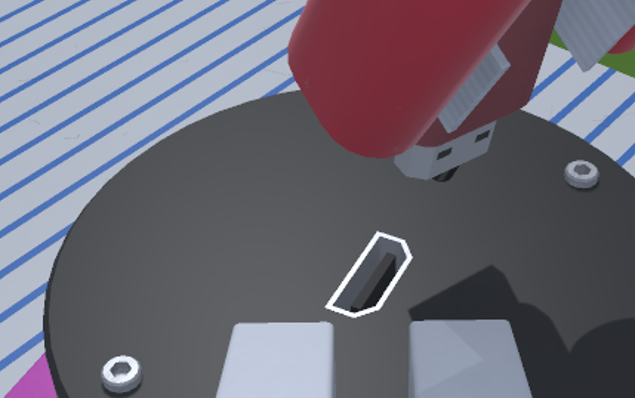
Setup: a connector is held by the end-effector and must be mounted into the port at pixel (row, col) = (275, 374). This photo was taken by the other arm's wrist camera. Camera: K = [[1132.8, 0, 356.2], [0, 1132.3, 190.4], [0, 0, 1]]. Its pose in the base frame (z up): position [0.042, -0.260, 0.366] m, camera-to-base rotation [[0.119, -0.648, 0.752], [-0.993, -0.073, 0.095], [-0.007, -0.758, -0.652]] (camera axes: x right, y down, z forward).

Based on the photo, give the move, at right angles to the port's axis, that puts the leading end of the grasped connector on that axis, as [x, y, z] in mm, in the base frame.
[-8.8, 8.5, 0.0]
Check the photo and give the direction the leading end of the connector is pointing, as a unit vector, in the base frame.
[0.14, 0.14, -0.98]
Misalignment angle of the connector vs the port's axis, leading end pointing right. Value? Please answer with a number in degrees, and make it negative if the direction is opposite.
-7.6
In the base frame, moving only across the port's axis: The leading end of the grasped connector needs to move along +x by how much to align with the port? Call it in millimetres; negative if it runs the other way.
-9
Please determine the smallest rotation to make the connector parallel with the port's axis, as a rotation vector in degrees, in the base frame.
[-8, 8, 0]
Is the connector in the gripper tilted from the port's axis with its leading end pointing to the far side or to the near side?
far side
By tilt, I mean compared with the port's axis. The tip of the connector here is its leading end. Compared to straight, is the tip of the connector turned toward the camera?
No
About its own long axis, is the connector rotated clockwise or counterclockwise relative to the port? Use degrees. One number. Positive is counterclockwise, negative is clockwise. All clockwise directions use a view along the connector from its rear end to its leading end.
-29.0
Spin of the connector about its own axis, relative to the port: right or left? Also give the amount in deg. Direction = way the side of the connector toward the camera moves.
29.0 degrees left
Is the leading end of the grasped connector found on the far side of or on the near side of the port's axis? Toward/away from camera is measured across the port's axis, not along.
far side
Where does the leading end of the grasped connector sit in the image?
[446, 155]
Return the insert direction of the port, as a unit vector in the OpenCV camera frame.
[0.01, 0.76, 0.65]
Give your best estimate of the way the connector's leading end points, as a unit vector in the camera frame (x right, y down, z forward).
[-0.12, 0.64, 0.76]
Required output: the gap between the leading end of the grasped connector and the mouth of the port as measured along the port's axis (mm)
14
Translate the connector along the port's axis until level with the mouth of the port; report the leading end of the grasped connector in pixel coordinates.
[442, 235]
